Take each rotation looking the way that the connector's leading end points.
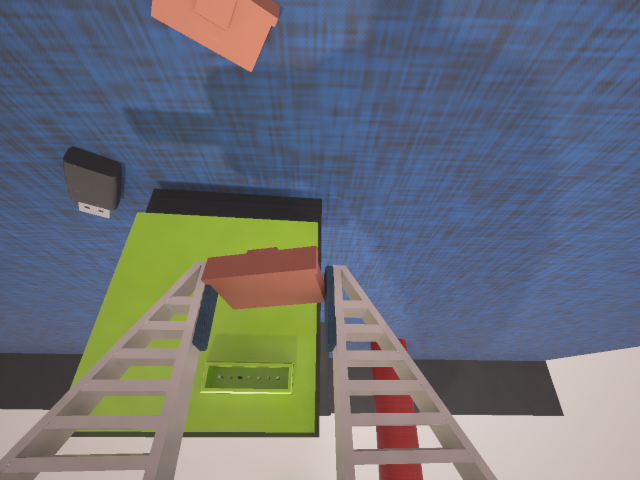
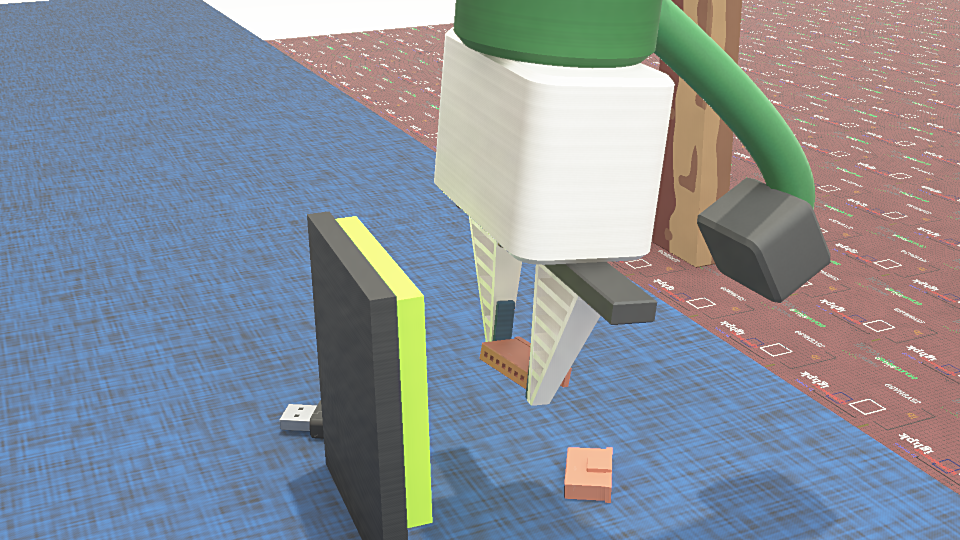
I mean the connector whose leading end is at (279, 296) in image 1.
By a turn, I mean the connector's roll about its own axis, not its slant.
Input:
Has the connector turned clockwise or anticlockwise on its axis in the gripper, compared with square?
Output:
Clockwise

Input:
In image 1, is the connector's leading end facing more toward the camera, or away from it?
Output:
Away
